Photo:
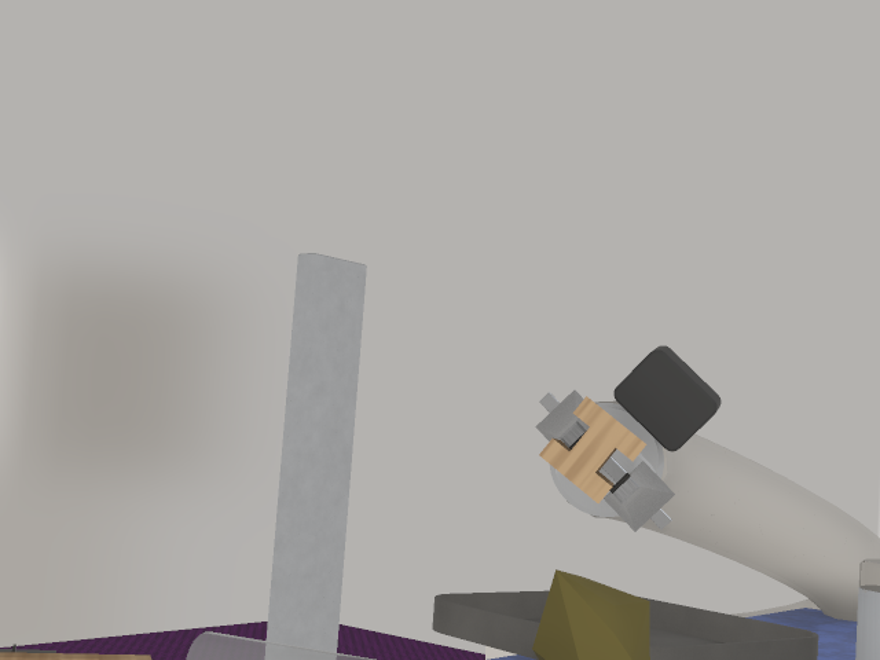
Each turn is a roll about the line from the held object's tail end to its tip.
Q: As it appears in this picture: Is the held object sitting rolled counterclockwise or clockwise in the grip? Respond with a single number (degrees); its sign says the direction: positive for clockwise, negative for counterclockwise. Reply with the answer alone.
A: -7.4
